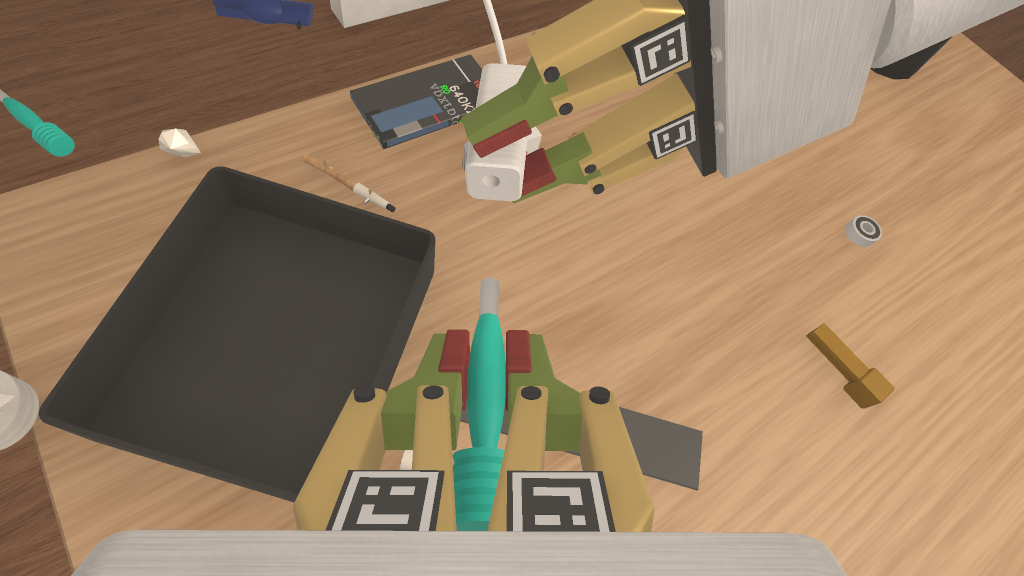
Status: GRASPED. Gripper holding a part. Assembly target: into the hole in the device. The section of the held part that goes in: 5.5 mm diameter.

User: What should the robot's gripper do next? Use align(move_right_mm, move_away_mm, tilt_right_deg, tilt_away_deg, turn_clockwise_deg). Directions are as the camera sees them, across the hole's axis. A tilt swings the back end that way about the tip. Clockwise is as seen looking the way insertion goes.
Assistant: align(-4.0, 7.0, -5, 5, 0)

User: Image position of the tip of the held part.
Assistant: (489,282)

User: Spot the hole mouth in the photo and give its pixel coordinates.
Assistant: (491,181)

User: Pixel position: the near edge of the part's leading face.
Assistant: (490,277)

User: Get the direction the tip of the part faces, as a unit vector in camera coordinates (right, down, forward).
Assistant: [0.00, -0.83, 0.55]

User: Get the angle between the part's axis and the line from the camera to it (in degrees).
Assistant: 56 deg

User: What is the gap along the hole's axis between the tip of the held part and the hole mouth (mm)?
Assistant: 44.0 mm

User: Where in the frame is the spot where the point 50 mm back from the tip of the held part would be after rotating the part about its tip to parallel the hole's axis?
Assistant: (467,453)

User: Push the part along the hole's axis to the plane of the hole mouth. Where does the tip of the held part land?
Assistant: (504,169)

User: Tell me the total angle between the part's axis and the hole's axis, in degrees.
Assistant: 7 deg
